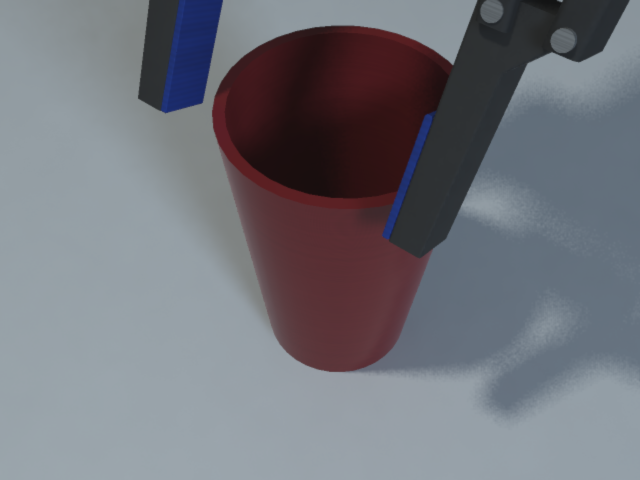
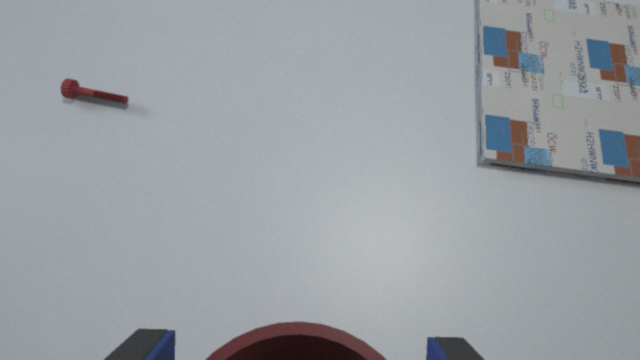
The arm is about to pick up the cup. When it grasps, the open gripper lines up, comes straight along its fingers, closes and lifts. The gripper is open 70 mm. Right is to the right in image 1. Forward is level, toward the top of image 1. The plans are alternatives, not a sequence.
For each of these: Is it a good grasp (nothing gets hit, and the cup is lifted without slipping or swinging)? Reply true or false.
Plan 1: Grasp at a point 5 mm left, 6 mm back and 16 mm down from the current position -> false
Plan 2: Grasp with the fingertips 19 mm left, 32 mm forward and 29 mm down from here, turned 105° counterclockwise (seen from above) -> false
